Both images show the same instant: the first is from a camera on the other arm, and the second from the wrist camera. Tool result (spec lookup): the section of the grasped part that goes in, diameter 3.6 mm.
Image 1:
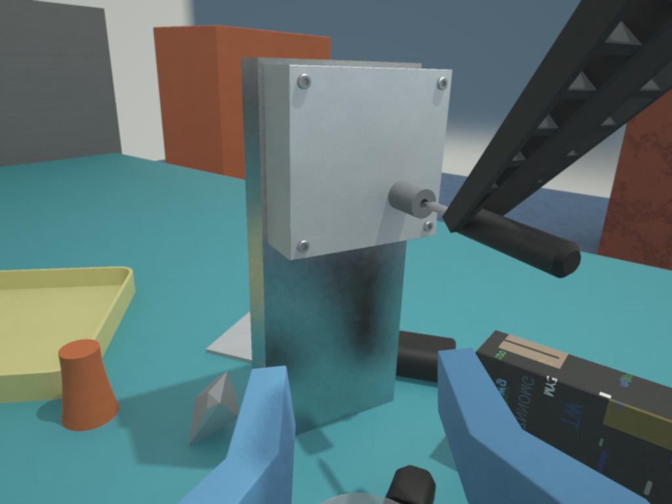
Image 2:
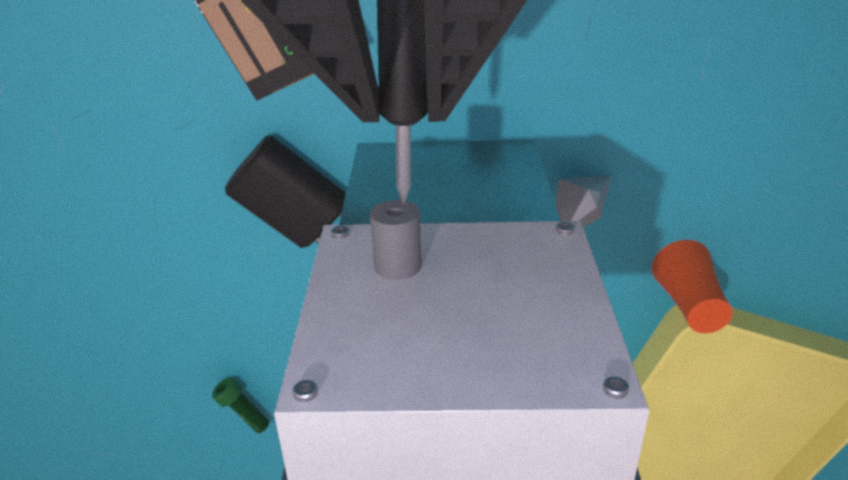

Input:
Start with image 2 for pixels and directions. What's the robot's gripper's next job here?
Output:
Tilt the grasped part's tail end 2 deg left, pivoting on its tip. Shift the grasped part 2.2 mm left and 1.6 mm farther from the camera. Then guide it straight in.
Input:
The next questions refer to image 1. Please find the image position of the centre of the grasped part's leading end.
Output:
(424, 202)
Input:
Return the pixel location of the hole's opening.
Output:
(424, 204)
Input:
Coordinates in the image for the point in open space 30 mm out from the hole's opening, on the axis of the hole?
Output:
(477, 224)
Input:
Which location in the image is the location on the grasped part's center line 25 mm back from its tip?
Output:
(466, 219)
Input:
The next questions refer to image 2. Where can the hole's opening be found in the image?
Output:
(394, 212)
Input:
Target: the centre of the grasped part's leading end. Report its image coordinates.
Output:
(403, 204)
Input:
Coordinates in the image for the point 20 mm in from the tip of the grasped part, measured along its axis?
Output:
(403, 129)
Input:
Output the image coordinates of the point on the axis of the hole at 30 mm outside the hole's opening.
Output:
(388, 98)
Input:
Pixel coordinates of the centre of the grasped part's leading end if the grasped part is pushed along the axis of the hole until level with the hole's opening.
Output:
(403, 214)
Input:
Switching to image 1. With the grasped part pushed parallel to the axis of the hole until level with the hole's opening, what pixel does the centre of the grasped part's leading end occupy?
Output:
(419, 201)
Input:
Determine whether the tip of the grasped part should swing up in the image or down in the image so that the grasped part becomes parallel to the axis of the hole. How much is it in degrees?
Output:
1 deg down
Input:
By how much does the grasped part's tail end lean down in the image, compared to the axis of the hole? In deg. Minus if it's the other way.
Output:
+1
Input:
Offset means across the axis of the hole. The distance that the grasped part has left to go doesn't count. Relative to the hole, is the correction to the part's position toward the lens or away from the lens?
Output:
Away from the lens
